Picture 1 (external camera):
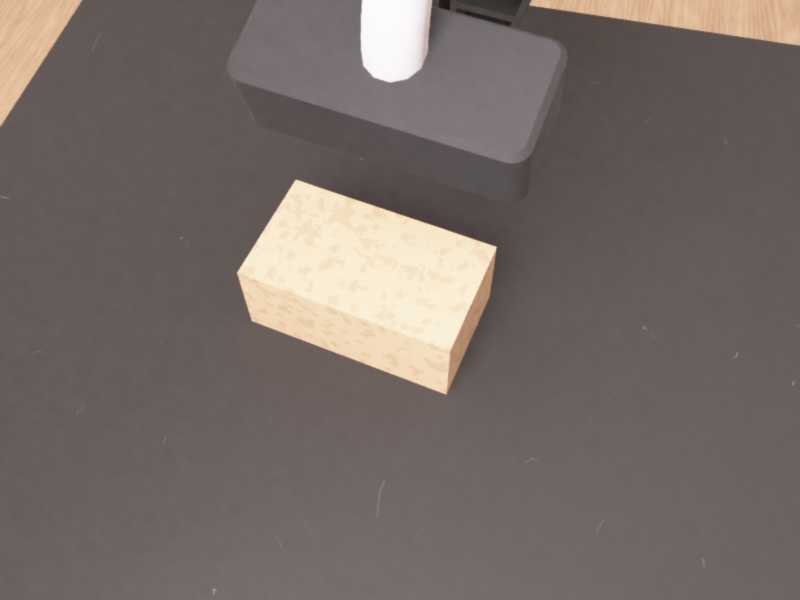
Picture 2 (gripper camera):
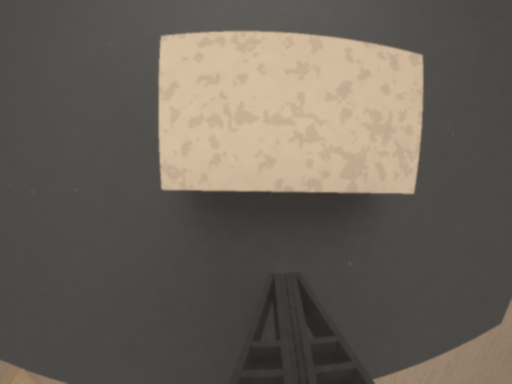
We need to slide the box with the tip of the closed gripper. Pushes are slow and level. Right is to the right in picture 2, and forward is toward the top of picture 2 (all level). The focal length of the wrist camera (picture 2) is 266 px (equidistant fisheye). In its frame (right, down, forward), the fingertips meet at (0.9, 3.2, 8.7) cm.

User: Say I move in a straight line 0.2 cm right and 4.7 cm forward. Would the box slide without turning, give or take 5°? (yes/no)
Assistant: yes

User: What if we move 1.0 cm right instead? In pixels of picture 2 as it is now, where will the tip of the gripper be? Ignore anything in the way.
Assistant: (311, 284)

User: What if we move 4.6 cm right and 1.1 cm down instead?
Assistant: (390, 261)

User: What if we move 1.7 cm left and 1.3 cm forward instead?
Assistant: (232, 252)
